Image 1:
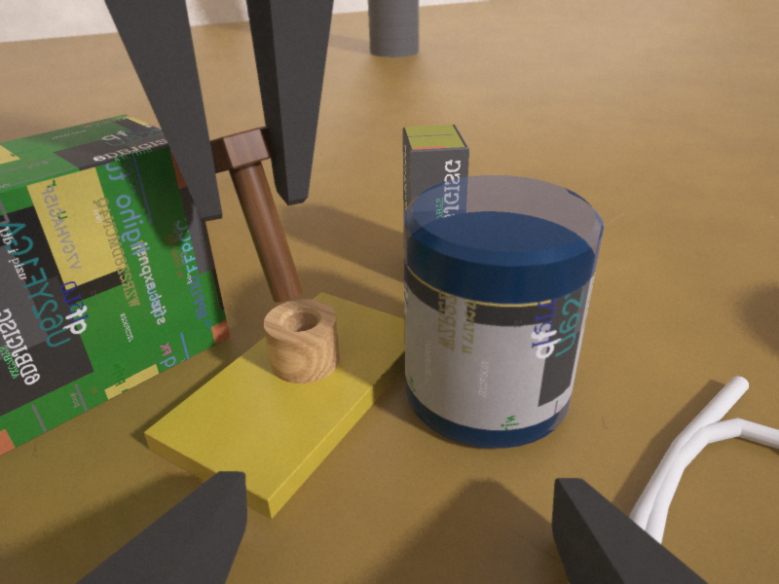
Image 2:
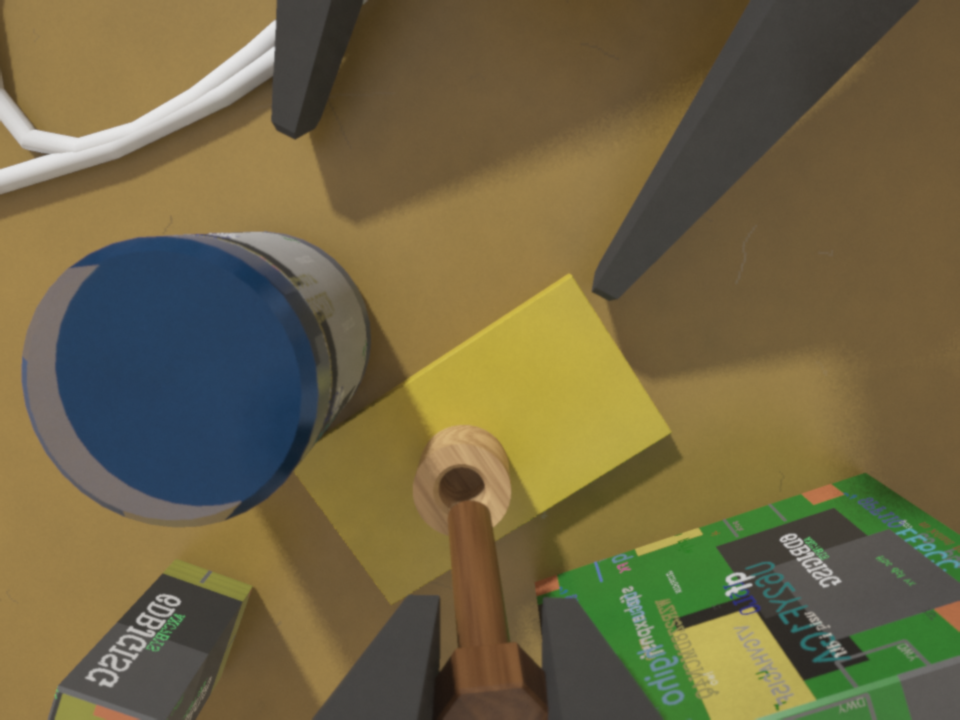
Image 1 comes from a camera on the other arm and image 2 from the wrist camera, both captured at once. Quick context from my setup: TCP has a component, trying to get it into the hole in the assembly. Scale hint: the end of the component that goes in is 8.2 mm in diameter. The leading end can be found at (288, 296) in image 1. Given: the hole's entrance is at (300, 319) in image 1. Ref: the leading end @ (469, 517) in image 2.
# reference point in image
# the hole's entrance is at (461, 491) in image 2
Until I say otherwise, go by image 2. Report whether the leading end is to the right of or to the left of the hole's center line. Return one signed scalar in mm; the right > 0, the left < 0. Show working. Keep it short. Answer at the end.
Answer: Leading end at (469, 517), hole at (461, 491)
Gap along the axis ≈ 6.2 mm
Pushed straight in, it lands at (470, 505)
Its miss has a component of 9.5 px to the right
Scale that way ≈ 5.13 px/mm
Offset = 9.5 / 5.13 = 1.9 mm
Answer: +1.9

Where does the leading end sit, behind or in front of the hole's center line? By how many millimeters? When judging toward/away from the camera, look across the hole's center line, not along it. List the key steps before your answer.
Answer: Image 2: leading end at (469, 517), hole at (461, 491)
Image 1: leading end at (288, 296), hole at (300, 319)
Let g be the gap along the axis, d the offset away from image 2's camera, and s the offset to the right in image 2
s ≈ 1.9 mm
In image 2 it looks 4.6 mm out along the axis: 0.34 g + 0.94 d - 0.02 s = 4.6
In image 1 it looks 6.5 mm out along the axis: 0.82 g + 0.56 d - 0.09 s = 6.5
Solving: g = 6.3 mm, d = 2.6 mm
Answer: 2.6 mm behind

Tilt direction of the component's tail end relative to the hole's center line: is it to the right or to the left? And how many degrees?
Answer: 7° right

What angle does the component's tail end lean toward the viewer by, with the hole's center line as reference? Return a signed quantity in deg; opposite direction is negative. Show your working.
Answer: If it were straight, the component would be seen about 22° from end-on
It's seen about 42° from end-on
Its tail end leans 42 - 22 = 20° away from the viewer, so its leading end points toward the viewer
Answer: -20

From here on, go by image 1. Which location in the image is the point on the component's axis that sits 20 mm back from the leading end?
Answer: (264, 223)

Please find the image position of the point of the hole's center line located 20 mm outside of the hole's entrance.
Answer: (291, 253)

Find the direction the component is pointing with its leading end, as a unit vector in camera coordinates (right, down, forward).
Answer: [0.26, 0.92, 0.29]

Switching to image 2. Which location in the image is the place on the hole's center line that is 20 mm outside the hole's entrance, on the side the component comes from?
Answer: (457, 532)

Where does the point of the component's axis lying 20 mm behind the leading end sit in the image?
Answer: (478, 599)

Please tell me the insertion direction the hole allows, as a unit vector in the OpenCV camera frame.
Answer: [0.01, -0.17, 0.98]

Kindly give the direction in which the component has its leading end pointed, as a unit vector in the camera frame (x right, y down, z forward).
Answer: [-0.09, -0.50, 0.86]

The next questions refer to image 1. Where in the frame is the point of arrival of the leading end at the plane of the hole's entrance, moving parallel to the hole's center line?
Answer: (291, 315)

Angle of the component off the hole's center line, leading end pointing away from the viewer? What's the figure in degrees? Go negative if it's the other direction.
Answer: -18

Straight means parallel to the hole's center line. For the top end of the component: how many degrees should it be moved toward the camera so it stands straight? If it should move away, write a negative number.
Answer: +18°
